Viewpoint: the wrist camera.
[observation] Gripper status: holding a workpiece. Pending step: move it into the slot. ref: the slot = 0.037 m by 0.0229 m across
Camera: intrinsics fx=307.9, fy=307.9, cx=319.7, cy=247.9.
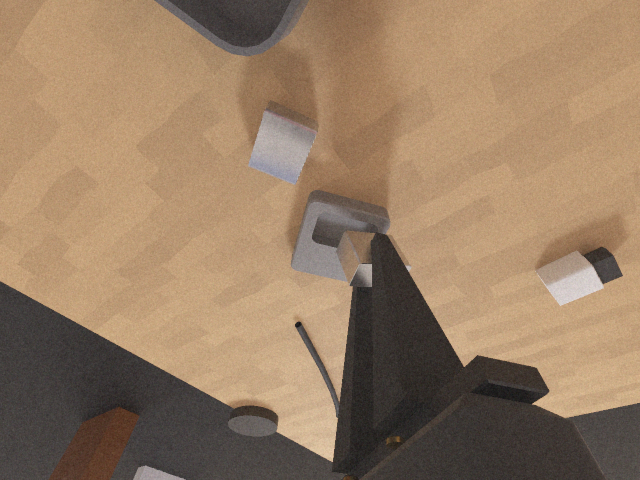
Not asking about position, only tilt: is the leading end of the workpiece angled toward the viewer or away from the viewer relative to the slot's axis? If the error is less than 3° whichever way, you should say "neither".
toward
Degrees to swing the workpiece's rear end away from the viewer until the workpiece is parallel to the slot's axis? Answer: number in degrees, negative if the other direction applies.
-6
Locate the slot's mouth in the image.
(344, 234)
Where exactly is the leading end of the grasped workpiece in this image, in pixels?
(364, 243)
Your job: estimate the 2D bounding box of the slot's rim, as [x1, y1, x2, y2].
[310, 210, 380, 255]
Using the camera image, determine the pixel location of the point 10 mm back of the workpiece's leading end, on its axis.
(370, 255)
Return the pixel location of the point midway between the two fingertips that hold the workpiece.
(369, 254)
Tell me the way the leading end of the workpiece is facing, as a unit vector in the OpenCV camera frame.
[-0.23, -0.66, 0.72]
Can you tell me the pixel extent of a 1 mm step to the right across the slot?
1.7
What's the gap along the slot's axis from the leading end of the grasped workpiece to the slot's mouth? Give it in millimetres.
10.1 mm
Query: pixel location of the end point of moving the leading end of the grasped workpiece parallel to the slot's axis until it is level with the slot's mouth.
(362, 233)
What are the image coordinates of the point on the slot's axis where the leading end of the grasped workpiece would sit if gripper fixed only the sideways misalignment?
(345, 244)
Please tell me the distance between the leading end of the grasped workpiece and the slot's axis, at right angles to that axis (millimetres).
10.9
